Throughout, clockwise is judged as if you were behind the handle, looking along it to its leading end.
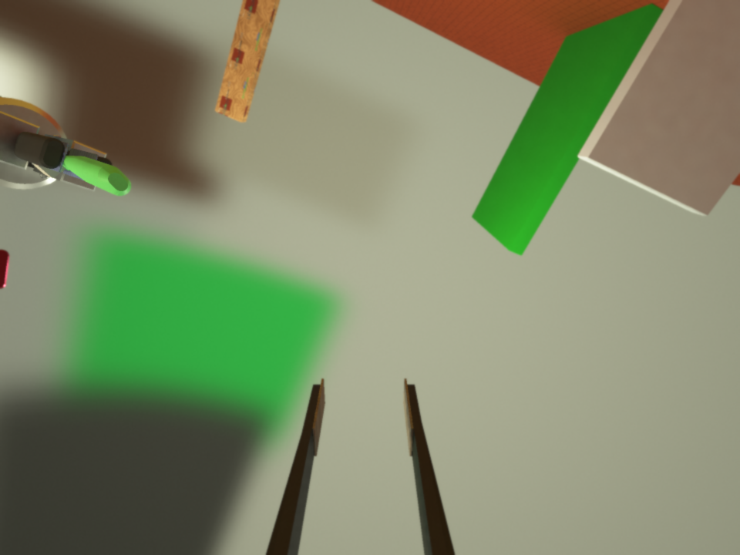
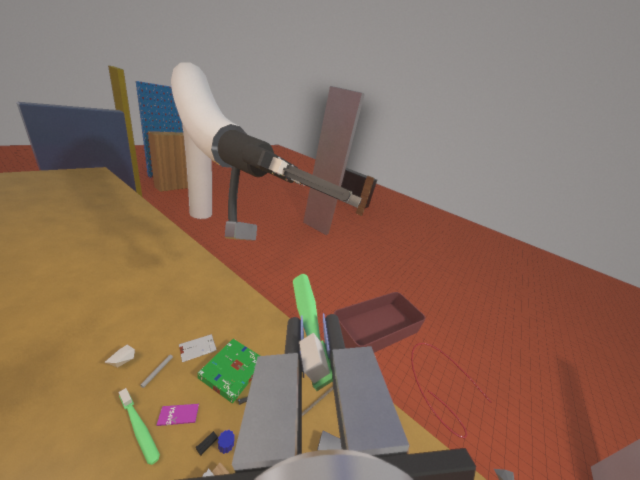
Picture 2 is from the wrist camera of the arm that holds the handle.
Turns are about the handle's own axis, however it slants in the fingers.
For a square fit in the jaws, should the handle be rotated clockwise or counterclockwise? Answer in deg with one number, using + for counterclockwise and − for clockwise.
-28.4
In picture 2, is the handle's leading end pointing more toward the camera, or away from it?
Away
